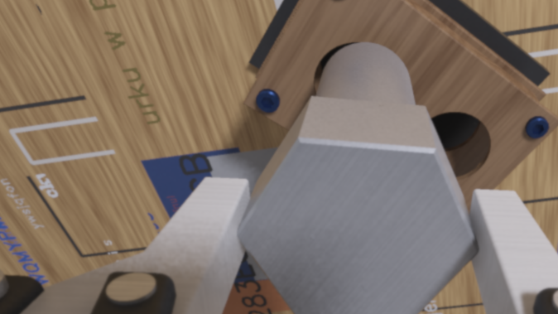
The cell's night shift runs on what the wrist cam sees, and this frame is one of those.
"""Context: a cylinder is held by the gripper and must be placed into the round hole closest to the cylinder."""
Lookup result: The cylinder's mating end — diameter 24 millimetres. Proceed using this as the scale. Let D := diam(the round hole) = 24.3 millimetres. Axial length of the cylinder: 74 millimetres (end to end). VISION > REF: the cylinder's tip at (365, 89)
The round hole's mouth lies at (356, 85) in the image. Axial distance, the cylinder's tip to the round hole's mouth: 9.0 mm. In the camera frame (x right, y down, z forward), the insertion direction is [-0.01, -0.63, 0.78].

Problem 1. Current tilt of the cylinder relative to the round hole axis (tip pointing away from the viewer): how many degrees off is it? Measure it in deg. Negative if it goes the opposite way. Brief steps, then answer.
Tip at (365, 89)
50 mm back along its center line: (362, 172)
If it were straight, that would be at (361, 197)
The difference has a component of 24.4 px toward the viewer
At about 4.5 px/mm, that's 24.4 / 4.5 = 5.4 mm
Its tail end leans asin(5.4 / 50) = 6° that way, so its tip points away from the viewer
So: 6
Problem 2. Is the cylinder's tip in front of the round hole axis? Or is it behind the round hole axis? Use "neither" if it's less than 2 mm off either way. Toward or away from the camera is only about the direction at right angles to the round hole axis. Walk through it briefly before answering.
Tip at (365, 89), round hole at (356, 85)
Gap along the axis ≈ 9.0 mm
Pushed straight in, it lands at (366, 76)
Its miss has a component of 10.3 px toward the viewer
Scale that way ≈ 3.44 px/mm
Offset = 10.3 / 3.44 = 3.0 mm
So: In front
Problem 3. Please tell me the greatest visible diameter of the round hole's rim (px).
87
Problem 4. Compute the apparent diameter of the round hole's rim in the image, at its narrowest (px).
82
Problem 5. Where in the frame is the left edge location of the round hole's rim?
(313, 82)
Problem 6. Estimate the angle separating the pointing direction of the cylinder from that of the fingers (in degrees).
0
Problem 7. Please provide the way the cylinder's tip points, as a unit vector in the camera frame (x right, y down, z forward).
[-0.01, -0.54, 0.84]
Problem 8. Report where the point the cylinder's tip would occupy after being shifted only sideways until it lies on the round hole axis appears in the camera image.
(355, 99)
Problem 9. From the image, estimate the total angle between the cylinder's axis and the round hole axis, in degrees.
6
